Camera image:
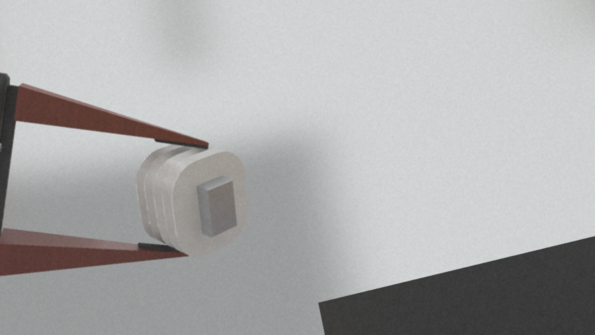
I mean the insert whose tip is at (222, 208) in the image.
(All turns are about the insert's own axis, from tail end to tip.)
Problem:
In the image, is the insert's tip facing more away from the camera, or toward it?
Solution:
toward

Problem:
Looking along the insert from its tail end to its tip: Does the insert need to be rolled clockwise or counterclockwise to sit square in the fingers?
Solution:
counterclockwise

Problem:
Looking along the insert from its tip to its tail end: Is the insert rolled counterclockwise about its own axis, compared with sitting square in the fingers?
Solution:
yes
